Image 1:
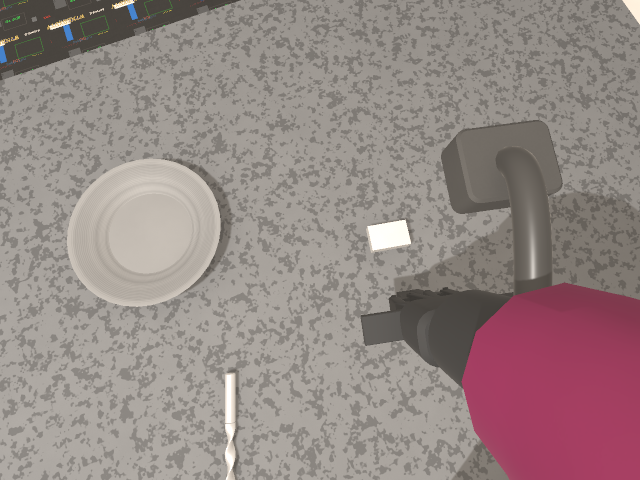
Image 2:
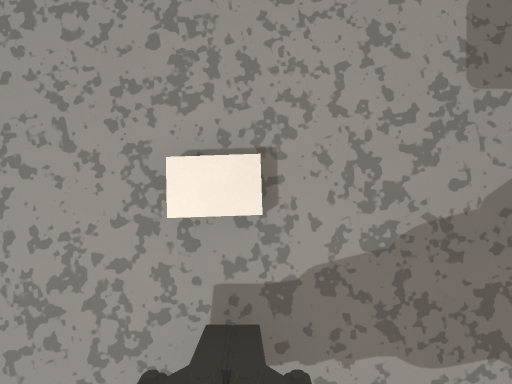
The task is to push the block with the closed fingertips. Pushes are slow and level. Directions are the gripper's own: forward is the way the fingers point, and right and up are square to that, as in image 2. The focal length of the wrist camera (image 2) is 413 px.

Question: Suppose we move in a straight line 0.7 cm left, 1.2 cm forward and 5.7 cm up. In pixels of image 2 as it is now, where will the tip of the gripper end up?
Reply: [216, 202]

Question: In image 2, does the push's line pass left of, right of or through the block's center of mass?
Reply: Through it

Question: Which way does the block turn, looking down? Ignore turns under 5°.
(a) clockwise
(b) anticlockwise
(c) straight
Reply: c

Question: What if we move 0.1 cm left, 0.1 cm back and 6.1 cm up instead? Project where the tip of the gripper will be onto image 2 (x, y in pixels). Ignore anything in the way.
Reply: [228, 197]
